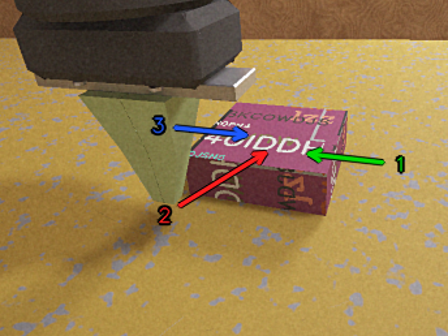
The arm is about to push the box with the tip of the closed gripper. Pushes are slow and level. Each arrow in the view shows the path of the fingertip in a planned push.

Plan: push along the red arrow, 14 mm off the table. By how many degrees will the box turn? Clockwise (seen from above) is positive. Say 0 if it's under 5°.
0
